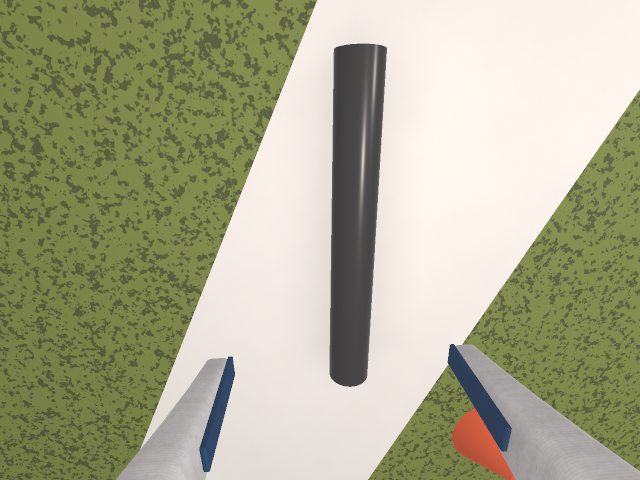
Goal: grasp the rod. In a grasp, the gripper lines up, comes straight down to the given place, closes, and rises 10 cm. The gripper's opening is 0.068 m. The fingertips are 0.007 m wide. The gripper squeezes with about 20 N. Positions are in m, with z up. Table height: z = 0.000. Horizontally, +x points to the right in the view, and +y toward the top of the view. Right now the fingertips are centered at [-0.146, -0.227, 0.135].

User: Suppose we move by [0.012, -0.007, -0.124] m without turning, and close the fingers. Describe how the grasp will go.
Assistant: It's held firmly, and lifts cleanly.
